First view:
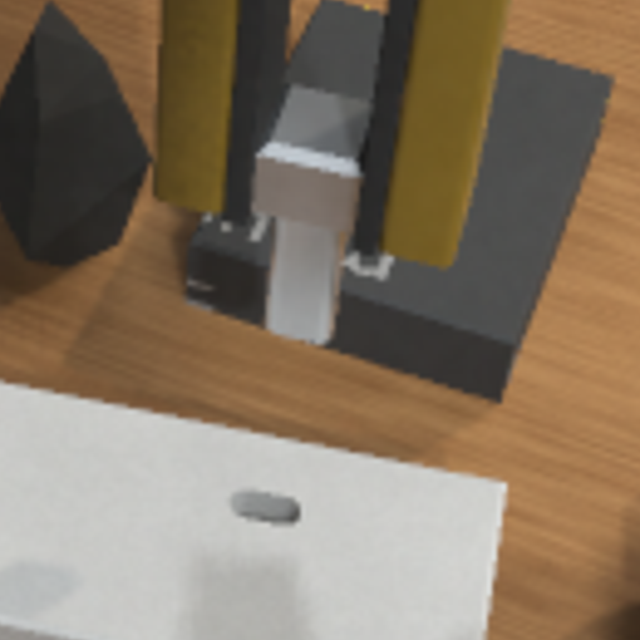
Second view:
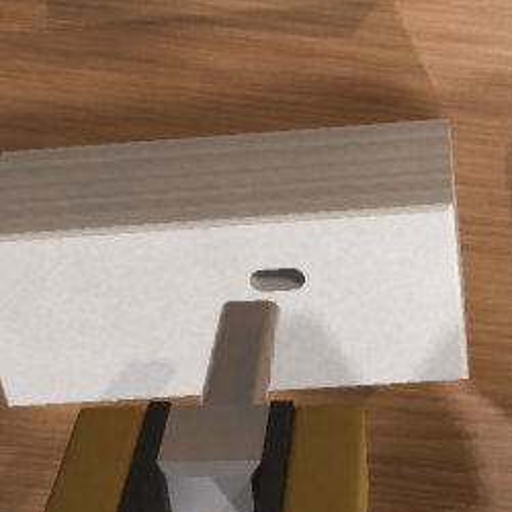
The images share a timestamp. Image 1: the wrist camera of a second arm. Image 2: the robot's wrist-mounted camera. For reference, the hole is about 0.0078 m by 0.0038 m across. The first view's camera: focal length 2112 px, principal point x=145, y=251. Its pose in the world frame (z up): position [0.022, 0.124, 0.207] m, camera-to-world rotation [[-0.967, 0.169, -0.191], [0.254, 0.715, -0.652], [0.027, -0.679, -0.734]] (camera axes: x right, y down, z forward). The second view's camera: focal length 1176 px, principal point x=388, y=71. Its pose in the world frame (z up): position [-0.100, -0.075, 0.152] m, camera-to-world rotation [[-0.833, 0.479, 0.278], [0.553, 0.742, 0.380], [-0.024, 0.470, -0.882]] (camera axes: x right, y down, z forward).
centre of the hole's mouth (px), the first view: x=265, y=507
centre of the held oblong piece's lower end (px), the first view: x=298, y=328
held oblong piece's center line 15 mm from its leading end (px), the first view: x=310, y=229
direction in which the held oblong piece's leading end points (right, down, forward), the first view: [-0.03, 0.68, 0.73]
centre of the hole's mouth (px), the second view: x=277, y=280
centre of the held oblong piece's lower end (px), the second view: x=251, y=310
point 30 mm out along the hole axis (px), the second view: x=249, y=443
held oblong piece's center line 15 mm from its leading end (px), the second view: x=233, y=399
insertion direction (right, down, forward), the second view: [0.02, -0.47, 0.88]
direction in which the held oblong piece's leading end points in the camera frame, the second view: [0.02, -0.47, 0.88]
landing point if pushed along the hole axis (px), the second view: x=268, y=221
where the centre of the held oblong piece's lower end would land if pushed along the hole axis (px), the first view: x=285, y=436
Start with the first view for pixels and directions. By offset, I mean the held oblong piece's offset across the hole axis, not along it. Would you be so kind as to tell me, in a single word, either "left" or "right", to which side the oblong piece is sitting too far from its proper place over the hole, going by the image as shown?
right
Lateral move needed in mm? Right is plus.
-1 mm
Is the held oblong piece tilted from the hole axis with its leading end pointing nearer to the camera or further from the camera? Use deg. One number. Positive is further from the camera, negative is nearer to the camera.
0
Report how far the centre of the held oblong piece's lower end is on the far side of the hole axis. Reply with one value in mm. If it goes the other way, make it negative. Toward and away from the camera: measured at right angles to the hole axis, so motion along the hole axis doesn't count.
10
